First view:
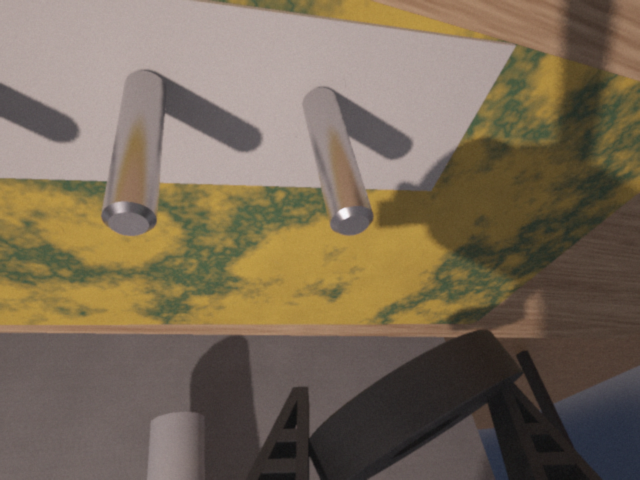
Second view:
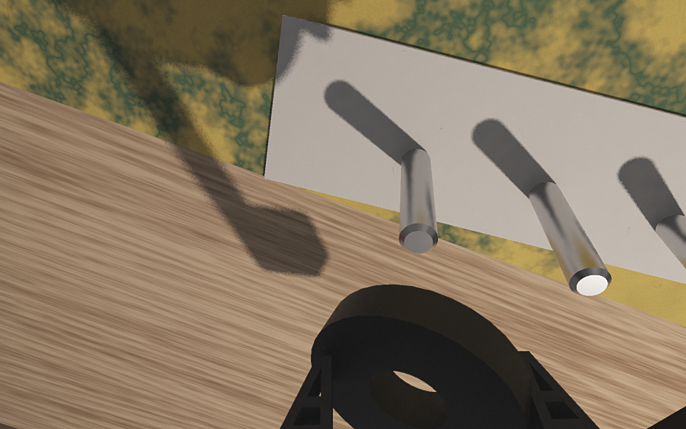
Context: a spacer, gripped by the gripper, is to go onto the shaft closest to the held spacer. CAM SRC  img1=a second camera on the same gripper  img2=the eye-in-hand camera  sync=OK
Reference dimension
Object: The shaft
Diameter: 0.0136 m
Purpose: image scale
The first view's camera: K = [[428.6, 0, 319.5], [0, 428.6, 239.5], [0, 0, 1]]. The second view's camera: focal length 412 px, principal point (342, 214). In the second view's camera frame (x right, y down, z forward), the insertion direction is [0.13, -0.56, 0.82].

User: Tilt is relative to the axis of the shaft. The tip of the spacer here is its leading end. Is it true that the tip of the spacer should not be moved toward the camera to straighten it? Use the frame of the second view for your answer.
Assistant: No
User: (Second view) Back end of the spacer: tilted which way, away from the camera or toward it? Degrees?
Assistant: Toward the camera, 3.3°
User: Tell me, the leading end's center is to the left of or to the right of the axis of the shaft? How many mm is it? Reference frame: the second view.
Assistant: 0.4 mm left
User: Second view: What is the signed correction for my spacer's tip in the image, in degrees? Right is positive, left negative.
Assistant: -17.9°
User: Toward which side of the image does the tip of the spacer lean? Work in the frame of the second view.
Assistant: Right
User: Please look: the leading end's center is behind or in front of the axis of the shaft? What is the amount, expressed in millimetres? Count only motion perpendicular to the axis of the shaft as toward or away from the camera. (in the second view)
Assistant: 0.8 mm in front
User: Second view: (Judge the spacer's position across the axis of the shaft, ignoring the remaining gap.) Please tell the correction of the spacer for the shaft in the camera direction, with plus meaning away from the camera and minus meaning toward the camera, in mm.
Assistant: +0.8 mm
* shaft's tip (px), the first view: (353, 225)
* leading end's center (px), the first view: (400, 392)
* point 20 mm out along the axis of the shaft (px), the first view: (368, 281)
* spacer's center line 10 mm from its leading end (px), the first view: (425, 433)
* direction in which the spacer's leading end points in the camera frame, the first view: [-0.46, -0.72, 0.51]
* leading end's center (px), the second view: (420, 364)
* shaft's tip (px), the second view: (418, 242)
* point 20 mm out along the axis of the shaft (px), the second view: (419, 282)
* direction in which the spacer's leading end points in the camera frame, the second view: [0.43, -0.49, 0.75]
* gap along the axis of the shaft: 50.3 mm
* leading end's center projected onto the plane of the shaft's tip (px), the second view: (417, 240)
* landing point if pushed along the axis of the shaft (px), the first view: (354, 226)
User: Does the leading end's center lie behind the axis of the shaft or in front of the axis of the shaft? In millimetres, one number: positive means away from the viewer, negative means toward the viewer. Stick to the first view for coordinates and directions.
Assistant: 0.8
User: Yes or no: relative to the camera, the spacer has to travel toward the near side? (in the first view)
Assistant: Yes
